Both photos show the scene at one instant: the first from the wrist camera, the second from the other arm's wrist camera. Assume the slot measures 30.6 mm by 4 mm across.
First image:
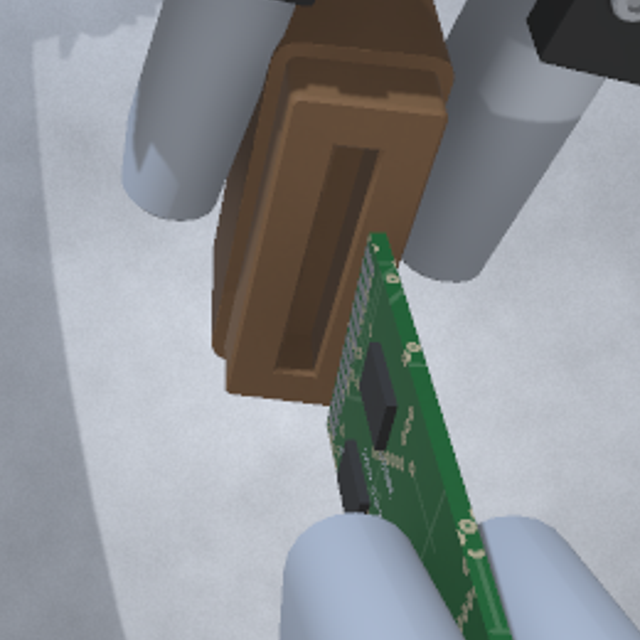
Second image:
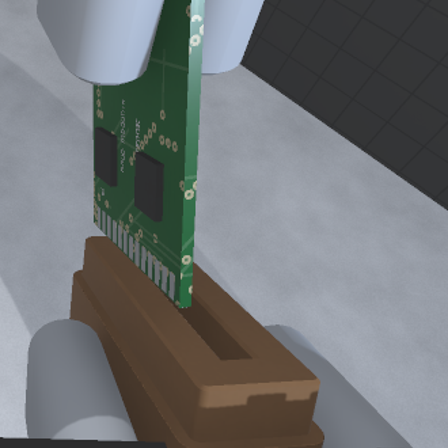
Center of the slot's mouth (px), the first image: (324, 270)
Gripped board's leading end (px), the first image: (353, 333)
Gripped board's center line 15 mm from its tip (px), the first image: (382, 448)
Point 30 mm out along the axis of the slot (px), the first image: (348, 515)
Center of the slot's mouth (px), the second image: (179, 293)
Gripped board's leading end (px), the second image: (135, 260)
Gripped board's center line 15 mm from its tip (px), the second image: (137, 163)
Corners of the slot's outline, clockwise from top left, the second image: (125, 247), (148, 247), (254, 356), (222, 358)
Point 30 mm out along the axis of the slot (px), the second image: (209, 79)
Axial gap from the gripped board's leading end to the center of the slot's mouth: 2.2 mm
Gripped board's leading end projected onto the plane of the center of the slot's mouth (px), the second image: (134, 274)
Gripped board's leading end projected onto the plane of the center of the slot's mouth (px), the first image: (351, 318)
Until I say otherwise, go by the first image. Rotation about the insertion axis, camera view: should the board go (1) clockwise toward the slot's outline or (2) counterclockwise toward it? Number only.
1
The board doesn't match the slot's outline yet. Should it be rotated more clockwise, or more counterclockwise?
It should be rotated more clockwise.
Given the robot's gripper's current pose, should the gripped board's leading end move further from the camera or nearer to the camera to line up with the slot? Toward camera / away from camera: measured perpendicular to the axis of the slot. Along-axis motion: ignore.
Nearer
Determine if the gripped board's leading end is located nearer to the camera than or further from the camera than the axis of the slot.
Further
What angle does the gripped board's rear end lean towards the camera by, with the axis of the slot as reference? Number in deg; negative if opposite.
-1
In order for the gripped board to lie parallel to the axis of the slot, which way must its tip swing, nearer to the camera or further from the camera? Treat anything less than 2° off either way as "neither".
neither
